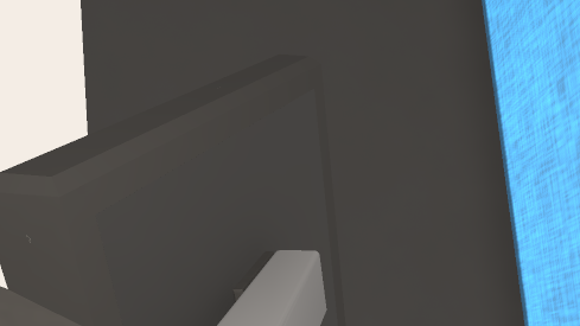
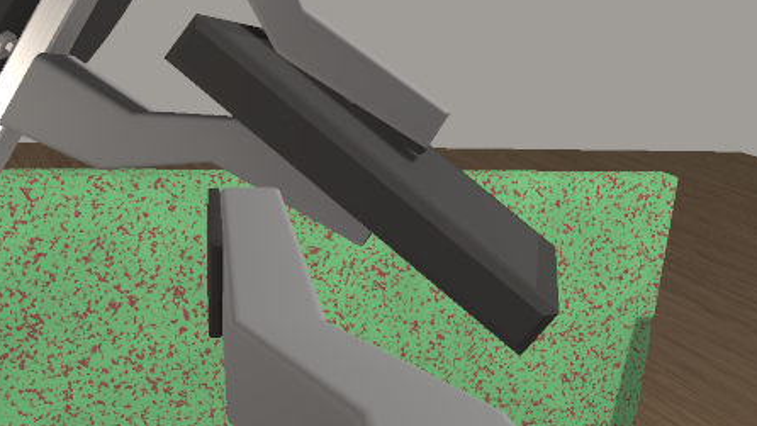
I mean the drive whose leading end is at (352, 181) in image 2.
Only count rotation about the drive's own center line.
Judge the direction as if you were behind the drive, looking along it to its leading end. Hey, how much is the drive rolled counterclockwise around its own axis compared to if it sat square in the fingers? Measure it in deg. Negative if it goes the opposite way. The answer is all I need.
7
